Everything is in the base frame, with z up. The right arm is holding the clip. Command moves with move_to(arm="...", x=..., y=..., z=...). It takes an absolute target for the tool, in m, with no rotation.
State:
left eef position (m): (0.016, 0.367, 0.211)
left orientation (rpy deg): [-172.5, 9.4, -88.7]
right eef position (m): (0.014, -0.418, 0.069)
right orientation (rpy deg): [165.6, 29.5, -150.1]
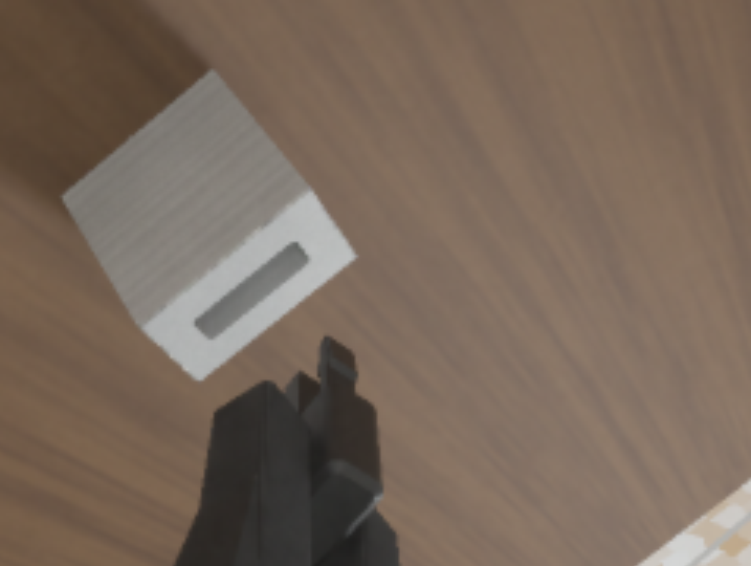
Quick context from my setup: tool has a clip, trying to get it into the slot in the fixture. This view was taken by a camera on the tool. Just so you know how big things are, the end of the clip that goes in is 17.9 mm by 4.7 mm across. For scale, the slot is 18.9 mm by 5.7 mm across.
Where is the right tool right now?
(0.014, -0.418, 0.069)
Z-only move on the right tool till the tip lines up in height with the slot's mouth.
move_to(arm="right", x=0.014, y=-0.418, z=0.052)
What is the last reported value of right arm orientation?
[165.6, 29.5, -150.1]
